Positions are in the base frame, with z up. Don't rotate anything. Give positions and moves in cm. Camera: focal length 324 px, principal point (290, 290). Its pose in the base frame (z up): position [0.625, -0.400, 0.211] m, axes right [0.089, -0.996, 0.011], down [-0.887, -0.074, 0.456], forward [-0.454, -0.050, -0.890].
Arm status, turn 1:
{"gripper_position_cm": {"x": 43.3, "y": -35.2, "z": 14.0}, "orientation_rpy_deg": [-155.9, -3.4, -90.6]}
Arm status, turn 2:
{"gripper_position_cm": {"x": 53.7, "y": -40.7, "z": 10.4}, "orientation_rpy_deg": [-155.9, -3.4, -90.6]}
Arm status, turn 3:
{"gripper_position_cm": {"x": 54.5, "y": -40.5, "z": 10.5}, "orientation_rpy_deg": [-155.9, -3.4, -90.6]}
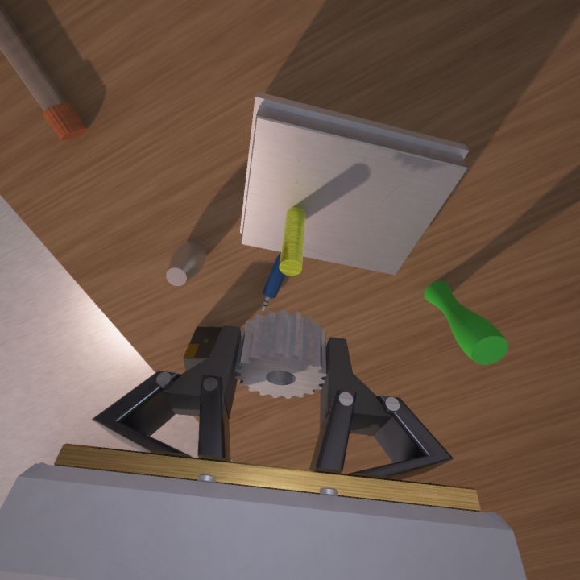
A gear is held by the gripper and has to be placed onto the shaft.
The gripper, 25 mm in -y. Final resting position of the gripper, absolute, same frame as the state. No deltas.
{"x": 54.5, "y": -43.0, "z": 10.5}
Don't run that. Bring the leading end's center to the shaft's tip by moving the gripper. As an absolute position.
{"x": 56.2, "y": -40.7, "z": 7.4}
